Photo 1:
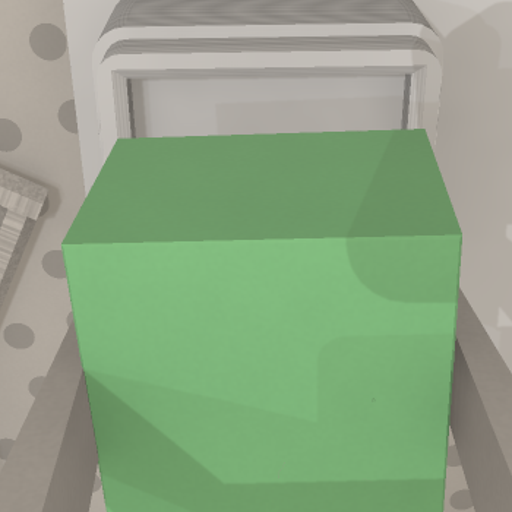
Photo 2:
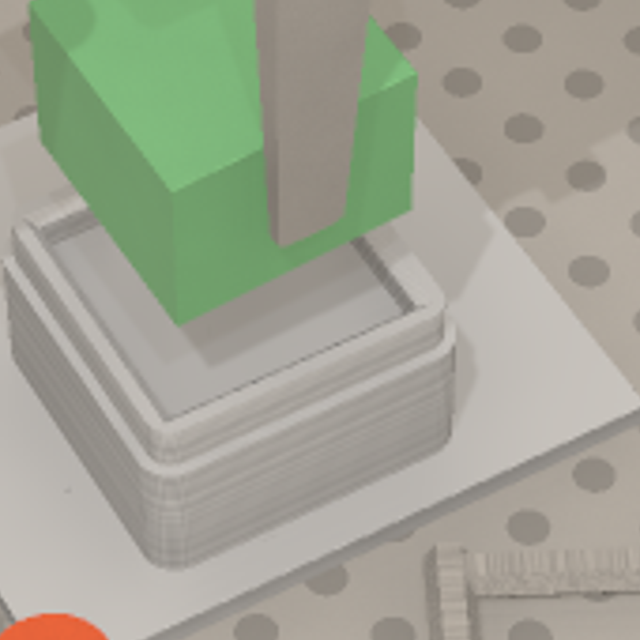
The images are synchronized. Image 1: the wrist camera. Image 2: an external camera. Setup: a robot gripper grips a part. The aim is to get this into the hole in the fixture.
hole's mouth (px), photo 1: (269, 211)
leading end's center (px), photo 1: (275, 269)
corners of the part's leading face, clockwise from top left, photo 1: (118, 137), (424, 128), (413, 384), (150, 388)
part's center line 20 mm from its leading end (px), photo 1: (271, 336)
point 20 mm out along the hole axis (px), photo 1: (273, 266)
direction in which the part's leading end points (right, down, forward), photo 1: [0.05, -0.49, 0.87]
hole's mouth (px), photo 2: (226, 259)
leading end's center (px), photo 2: (224, 176)
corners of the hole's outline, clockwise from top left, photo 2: (38, 220), (278, 117), (417, 299), (169, 410)
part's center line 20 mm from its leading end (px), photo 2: (222, 99)
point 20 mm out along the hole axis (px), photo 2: (223, 180)
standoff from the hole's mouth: 20.4 mm
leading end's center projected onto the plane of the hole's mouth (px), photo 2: (226, 257)
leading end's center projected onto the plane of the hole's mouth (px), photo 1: (271, 212)
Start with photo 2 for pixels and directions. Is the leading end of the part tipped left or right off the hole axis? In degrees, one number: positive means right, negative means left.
0
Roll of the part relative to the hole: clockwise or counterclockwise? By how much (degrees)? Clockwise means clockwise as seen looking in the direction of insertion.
counterclockwise, 2°
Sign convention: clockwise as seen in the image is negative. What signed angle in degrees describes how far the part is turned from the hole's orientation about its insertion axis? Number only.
2
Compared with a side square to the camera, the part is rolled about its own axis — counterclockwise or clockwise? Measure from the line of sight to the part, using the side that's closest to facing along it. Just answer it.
counterclockwise
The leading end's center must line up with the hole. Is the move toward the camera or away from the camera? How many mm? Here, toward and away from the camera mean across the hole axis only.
toward, 0.5 mm
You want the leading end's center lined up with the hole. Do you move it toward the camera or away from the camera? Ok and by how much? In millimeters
toward, 0.5 mm
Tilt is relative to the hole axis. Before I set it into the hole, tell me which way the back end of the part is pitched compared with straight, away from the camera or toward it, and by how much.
Toward the camera by 4°
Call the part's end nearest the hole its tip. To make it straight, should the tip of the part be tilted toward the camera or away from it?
The tip should be tilted 4° toward the camera.
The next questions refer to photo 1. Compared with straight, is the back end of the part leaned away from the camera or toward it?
Toward the camera
